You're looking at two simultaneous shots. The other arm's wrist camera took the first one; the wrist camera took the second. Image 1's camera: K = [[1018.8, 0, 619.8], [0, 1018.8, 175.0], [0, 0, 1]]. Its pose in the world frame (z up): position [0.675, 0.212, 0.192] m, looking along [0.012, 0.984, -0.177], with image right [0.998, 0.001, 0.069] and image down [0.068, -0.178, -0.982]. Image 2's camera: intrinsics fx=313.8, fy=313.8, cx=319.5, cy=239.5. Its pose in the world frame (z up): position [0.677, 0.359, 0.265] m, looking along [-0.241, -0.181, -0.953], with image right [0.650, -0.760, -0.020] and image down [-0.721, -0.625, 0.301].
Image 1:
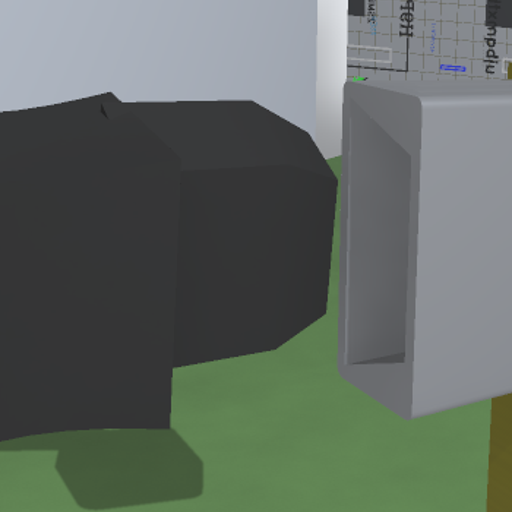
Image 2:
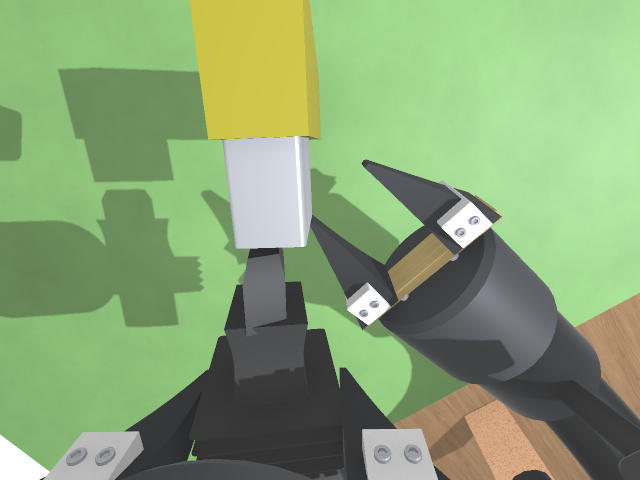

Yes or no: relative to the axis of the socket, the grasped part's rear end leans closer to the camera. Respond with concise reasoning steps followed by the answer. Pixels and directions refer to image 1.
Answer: If it were straight, the grasped part would be seen about 64° from end-on
It's seen about 66° from end-on
Its rear end leans 66 - 64 = 2° farther from the camera, so its tip points closer to the camera
Answer: no
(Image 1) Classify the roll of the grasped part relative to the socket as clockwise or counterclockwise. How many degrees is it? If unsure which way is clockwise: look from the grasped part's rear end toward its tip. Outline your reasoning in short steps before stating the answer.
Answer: Across its tip, its midline runs from (309, 319) to (323, 145)
Matched to the socket, that would run from (315, 324) to (317, 142)
So it's rolled about 9° clockwise
Answer: 9 degrees clockwise
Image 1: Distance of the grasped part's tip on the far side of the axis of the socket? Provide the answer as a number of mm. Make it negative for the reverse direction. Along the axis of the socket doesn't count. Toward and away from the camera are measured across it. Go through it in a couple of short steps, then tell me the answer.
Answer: Image 1: tip at (316, 234), socket at (376, 247)
Image 2: tip at (264, 245), socket at (280, 227)
Let g be the gap along the axis, d the offset away from image 1's camera, and s the offset downward in image 1
s ≈ -2.8 mm
In image 1 it looks 7.9 mm out along the axis: 0.88 g + 0.48 d + 0.01 s = 7.9
In image 2 it looks -6.1 mm across the axis (right is positive): -0.9 d + 0.43 s = -6.1
Solving: g = 6.0 mm, d = 5.4 mm
Answer: 5.4
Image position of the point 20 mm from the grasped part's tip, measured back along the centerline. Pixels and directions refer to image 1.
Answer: (168, 250)
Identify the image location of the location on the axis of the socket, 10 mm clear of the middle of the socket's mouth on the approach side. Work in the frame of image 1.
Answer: (309, 256)
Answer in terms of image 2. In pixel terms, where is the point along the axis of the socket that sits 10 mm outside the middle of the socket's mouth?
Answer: (282, 253)
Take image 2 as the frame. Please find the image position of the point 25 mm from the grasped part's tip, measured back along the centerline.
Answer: (268, 305)
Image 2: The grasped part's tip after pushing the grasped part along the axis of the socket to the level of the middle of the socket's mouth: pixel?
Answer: (263, 229)
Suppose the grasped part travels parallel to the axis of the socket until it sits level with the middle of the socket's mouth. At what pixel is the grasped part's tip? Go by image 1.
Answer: (355, 230)
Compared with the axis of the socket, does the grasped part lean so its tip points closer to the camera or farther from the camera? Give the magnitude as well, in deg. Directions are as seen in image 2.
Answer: 1 degree closer
